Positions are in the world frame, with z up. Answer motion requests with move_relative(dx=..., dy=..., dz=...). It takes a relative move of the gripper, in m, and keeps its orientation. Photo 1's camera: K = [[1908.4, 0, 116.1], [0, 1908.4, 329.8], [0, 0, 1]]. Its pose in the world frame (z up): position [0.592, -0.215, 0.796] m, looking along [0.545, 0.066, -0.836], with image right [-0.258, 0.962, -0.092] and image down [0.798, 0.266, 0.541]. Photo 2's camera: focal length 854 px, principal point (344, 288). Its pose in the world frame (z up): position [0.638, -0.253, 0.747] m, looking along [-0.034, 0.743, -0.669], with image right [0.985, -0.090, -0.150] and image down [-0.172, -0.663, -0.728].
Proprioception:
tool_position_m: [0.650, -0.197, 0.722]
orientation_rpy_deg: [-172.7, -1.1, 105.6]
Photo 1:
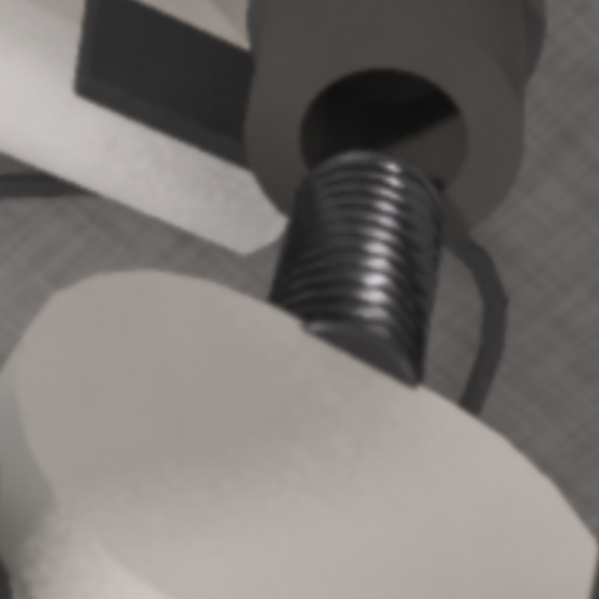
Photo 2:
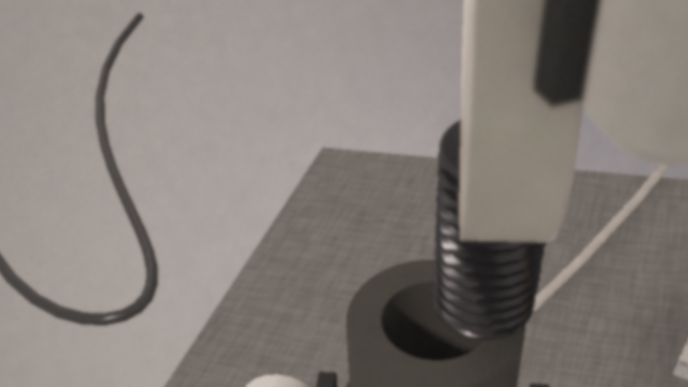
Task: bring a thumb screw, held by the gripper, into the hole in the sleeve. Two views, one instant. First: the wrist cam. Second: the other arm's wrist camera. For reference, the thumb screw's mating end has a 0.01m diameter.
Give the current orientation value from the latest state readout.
[-172.7, -1.1, 105.6]

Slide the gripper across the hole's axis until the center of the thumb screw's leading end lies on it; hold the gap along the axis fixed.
move_relative(dx=-0.005, dy=-0.001, dz=0.000)
